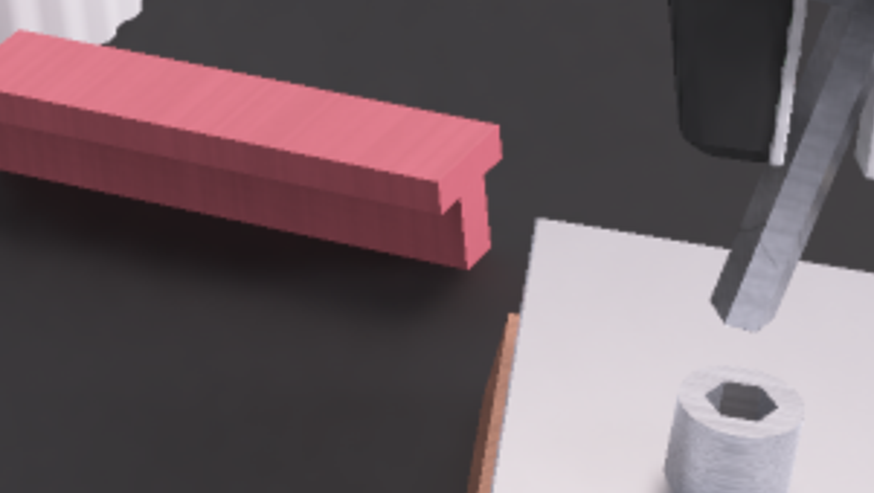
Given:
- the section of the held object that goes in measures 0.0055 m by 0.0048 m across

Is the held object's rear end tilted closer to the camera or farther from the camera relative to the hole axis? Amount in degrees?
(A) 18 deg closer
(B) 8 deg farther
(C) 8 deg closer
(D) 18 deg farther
C
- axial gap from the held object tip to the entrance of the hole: 10 mm
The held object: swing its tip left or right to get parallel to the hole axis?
right
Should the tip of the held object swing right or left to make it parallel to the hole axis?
right
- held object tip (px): (740, 312)
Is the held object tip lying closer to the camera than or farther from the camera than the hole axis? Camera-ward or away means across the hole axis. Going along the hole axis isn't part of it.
closer
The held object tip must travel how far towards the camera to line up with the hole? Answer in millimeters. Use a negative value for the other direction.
-3
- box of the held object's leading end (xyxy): [710, 289, 771, 334]
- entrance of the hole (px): (741, 401)
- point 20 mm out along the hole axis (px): (781, 195)
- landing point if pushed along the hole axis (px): (720, 417)
